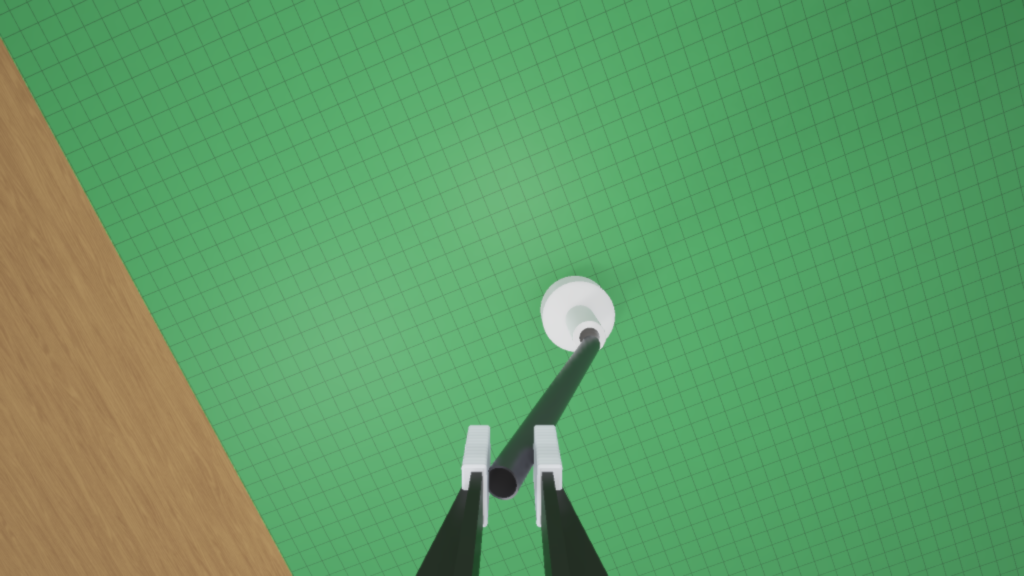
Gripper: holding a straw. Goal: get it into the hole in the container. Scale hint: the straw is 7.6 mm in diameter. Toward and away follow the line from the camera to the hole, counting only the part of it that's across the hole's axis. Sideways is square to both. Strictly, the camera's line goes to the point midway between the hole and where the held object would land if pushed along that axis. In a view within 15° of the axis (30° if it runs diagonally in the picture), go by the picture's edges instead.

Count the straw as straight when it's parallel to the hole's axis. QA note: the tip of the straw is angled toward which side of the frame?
Right
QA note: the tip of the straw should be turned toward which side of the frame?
Left
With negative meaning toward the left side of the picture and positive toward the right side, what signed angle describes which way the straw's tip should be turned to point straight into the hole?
-16°
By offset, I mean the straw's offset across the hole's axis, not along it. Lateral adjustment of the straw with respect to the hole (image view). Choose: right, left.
Right
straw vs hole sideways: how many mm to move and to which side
0.8 mm, right
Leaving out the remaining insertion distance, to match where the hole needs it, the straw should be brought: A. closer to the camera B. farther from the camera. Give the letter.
A
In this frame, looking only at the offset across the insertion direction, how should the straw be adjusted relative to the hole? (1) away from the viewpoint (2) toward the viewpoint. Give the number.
2
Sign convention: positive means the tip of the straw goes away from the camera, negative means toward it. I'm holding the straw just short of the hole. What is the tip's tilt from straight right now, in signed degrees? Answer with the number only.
9
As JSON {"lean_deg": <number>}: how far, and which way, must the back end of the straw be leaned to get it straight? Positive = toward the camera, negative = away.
{"lean_deg": -9}
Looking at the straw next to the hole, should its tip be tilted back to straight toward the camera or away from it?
Its tip should be tilted back toward the camera.
